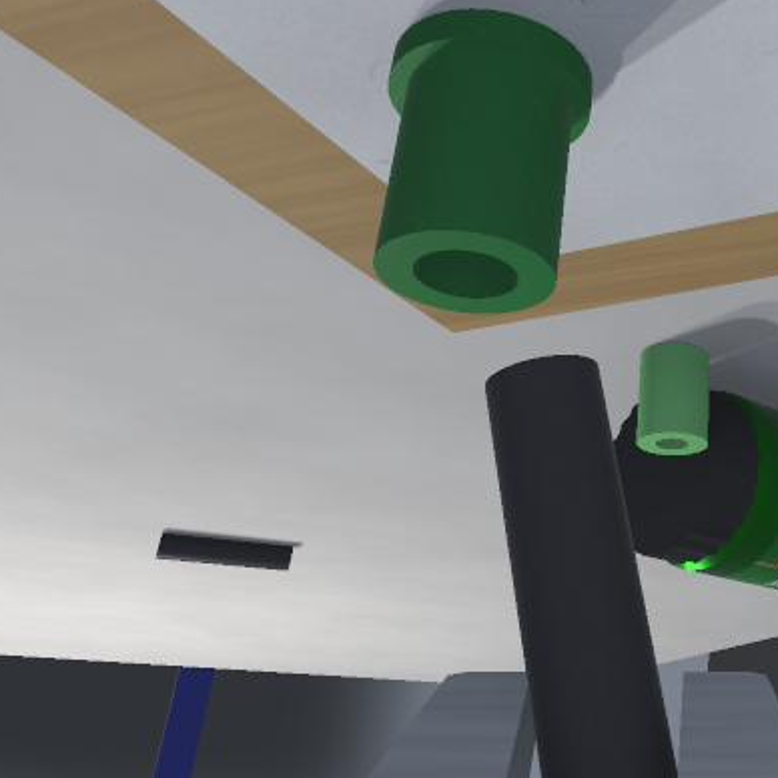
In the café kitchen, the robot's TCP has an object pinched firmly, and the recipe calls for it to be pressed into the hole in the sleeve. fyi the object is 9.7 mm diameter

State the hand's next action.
Swing the object's tail end 14° left, pivoting on its tip. Move the object 8.0 mm left and 12.5 mm away from the camera. Then slide it straight in.
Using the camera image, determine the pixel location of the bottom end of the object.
(542, 377)
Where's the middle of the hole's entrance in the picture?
(466, 275)
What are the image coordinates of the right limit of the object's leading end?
(598, 369)
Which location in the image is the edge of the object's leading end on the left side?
(484, 385)
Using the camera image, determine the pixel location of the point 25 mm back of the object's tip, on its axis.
(594, 686)
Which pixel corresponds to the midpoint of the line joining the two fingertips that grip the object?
(610, 691)
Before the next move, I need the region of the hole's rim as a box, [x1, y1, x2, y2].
[412, 249, 518, 298]
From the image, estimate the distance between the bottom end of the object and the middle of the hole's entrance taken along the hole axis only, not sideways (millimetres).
15.2 mm
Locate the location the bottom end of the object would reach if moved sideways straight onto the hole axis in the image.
(445, 418)
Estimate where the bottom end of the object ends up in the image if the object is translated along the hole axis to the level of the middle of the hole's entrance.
(557, 223)
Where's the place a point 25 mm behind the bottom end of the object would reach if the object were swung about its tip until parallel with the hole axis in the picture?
(511, 694)
